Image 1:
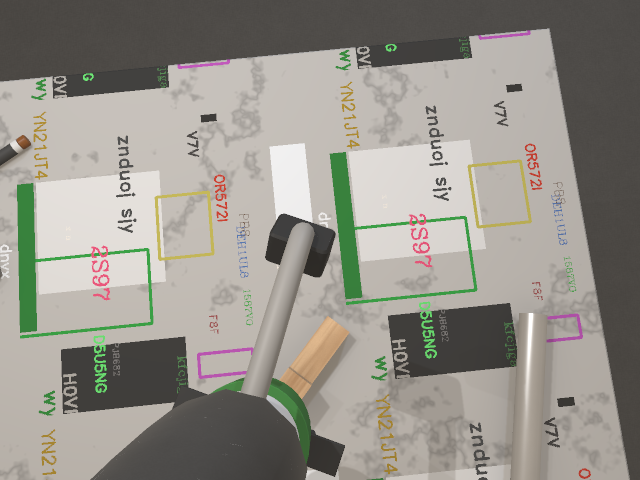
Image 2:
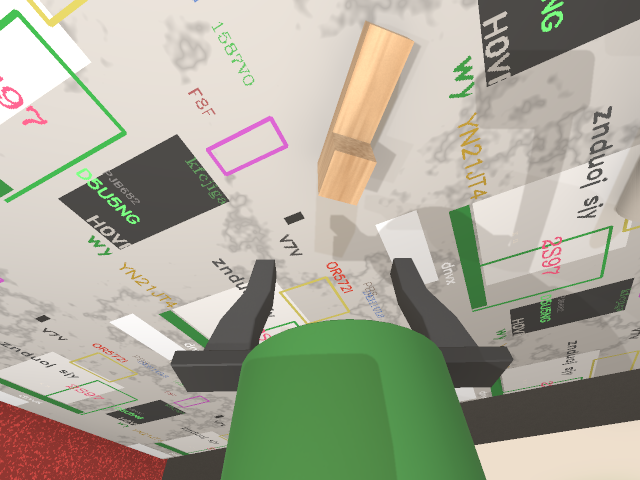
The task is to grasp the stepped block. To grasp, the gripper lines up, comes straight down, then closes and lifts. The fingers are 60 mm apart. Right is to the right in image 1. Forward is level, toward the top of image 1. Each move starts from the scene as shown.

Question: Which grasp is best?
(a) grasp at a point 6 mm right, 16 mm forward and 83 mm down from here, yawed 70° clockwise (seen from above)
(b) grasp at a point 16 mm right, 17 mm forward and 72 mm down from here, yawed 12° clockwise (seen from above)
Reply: (b)

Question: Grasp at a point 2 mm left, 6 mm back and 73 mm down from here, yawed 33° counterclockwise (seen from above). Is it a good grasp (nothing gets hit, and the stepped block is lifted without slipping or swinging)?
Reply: No

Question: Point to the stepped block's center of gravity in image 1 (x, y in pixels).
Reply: (303, 371)

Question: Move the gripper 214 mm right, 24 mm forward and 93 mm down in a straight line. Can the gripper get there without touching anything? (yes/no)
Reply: no

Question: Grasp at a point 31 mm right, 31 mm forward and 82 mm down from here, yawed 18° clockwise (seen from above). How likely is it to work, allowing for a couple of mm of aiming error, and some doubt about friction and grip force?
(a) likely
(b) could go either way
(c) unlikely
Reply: a

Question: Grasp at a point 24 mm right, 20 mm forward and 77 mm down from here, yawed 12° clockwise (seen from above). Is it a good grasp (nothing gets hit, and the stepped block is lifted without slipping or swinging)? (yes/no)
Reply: yes

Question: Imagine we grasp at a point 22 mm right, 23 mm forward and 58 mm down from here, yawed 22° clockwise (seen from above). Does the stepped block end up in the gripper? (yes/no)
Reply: yes

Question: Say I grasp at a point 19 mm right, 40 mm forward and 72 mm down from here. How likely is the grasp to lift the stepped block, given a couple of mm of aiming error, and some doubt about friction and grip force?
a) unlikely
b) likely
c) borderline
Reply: a

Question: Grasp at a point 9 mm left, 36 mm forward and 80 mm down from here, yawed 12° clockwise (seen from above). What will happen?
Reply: A finger hits the stepped block on the way in.

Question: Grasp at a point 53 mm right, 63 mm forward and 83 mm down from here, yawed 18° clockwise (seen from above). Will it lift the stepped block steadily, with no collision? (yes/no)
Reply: yes

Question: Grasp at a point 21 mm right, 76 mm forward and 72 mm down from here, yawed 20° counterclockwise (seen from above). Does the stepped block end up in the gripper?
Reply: No.

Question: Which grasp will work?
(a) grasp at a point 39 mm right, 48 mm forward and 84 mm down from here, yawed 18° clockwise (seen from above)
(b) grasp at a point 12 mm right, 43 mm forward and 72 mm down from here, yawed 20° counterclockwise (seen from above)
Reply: (a)
